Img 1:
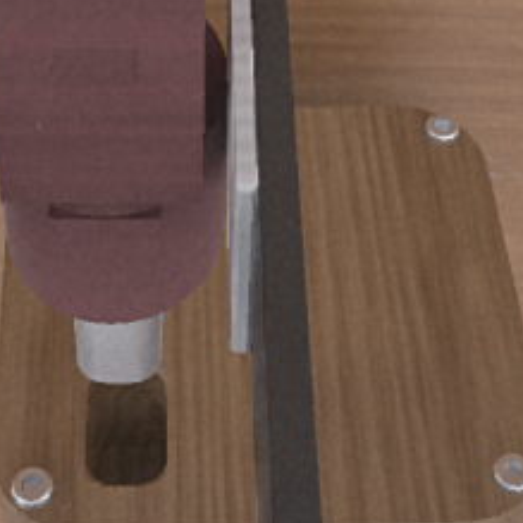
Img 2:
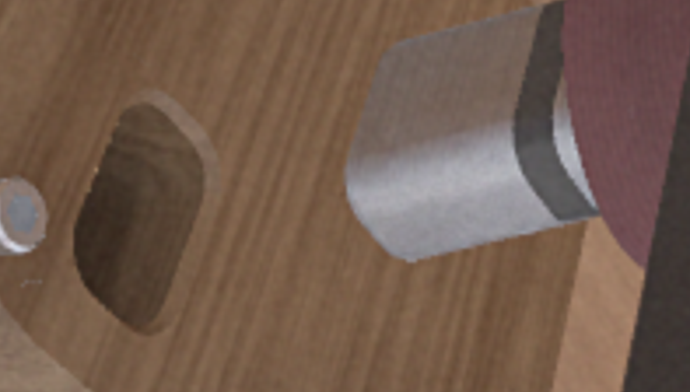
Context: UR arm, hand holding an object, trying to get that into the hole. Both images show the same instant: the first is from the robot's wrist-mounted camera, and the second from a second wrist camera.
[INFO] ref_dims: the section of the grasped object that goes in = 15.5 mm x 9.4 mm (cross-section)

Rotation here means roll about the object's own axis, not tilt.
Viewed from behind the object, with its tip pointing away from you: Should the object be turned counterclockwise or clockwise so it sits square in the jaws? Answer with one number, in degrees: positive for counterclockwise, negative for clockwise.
0.0
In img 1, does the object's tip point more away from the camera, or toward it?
Away
